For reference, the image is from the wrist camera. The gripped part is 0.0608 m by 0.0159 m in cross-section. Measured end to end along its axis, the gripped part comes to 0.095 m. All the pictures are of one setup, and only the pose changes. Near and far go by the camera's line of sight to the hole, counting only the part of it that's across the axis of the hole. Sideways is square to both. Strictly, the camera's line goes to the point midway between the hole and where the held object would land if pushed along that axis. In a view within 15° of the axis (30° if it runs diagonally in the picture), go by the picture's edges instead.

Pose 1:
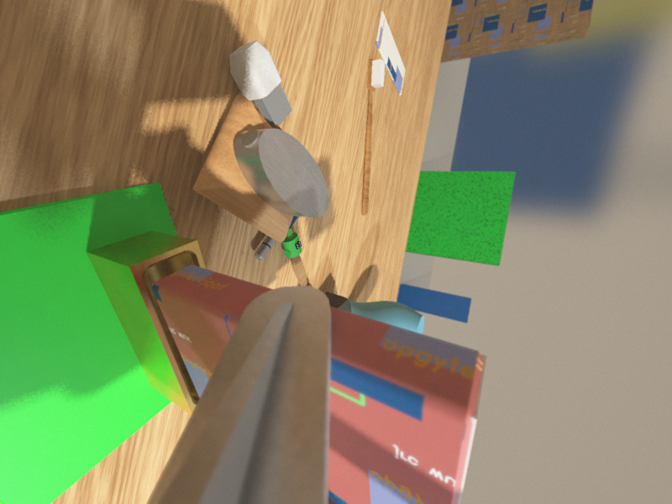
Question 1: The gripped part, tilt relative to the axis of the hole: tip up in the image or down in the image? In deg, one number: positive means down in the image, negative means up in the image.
-1
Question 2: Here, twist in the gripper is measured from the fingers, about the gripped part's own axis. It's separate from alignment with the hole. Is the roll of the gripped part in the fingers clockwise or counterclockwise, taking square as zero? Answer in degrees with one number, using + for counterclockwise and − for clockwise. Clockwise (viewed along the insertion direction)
0
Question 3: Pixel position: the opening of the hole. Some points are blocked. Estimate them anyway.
x=194, y=332
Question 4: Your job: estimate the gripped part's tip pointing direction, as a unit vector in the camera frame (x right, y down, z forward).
[-0.85, -0.15, 0.51]

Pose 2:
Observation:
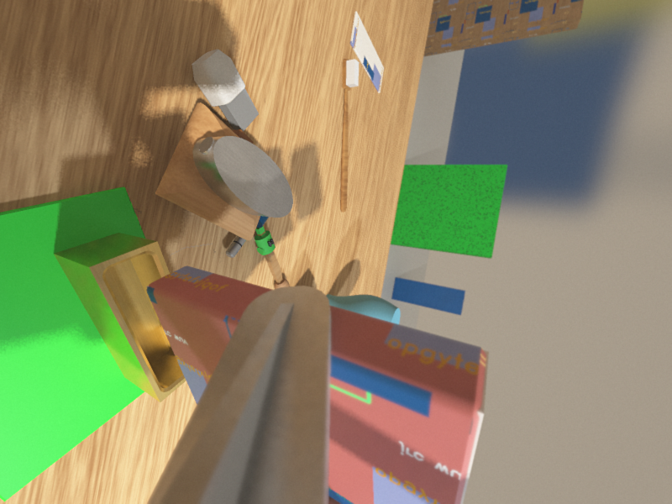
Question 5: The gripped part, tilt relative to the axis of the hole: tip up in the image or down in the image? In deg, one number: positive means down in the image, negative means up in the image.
0
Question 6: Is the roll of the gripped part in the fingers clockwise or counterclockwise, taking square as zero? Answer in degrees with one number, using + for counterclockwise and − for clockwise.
0
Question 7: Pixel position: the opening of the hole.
x=158, y=325
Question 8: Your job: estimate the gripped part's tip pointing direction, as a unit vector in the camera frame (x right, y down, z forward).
[-0.87, -0.15, 0.47]

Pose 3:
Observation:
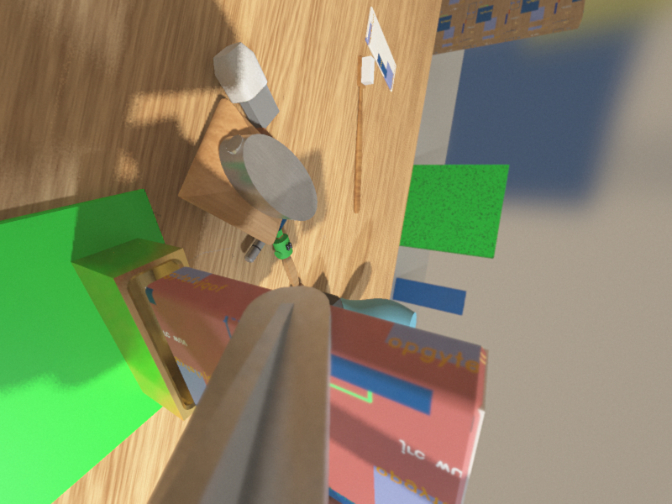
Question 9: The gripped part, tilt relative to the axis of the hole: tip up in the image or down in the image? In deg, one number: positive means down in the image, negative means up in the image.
0
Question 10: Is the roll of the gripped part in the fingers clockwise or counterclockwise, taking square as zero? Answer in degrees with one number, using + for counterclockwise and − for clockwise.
0
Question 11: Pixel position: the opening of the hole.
x=183, y=339
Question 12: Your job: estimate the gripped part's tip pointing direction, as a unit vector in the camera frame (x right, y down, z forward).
[-0.87, -0.14, 0.46]

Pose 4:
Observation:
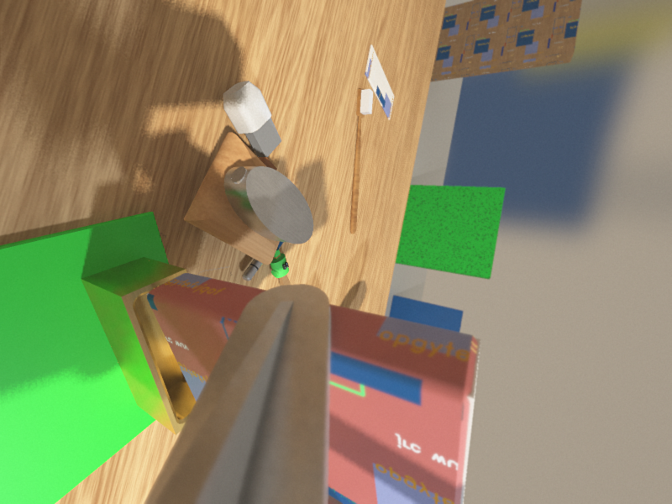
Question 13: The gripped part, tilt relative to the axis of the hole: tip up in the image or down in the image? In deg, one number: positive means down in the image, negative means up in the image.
+2
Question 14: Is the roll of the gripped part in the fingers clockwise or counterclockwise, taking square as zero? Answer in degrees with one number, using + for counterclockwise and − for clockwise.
0
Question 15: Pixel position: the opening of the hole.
x=180, y=354
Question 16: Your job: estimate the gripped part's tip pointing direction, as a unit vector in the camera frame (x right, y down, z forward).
[-0.87, -0.09, 0.49]

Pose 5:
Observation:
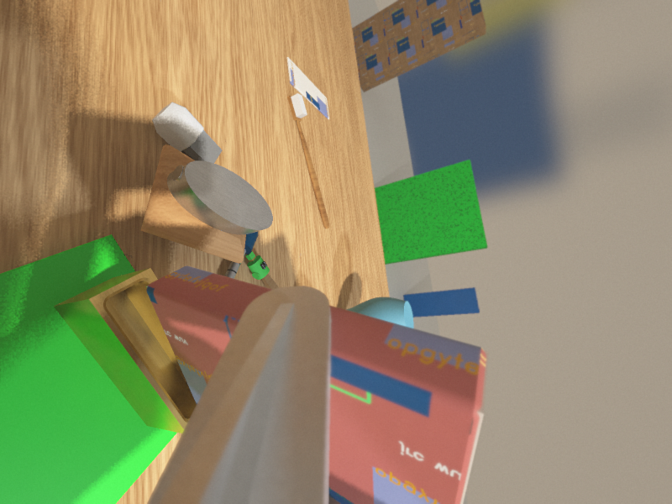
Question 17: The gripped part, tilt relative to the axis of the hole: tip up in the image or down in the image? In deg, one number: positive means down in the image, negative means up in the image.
-18
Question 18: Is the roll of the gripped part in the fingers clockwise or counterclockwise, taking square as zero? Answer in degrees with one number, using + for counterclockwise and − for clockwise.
0
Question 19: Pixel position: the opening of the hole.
x=169, y=351
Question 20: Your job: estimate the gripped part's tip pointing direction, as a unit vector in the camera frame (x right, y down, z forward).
[-0.87, -0.15, 0.47]
